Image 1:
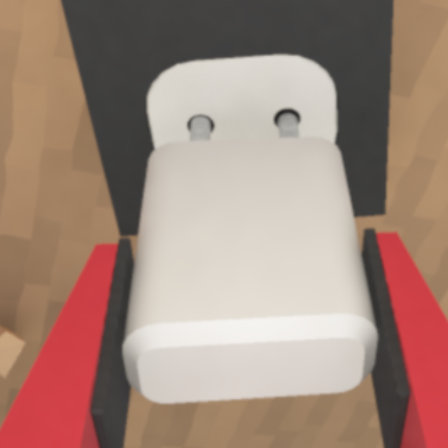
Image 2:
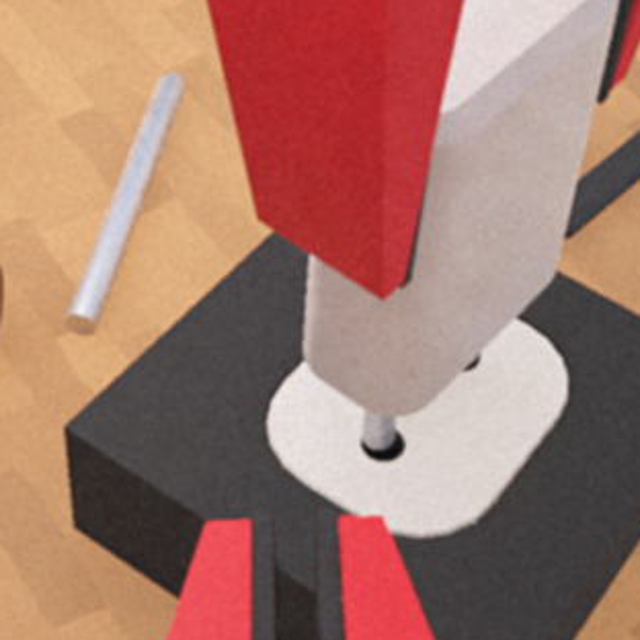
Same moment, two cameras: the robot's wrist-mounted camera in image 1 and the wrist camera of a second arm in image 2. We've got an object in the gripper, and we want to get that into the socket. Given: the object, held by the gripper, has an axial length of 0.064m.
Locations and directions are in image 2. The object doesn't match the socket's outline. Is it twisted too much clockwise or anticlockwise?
clockwise
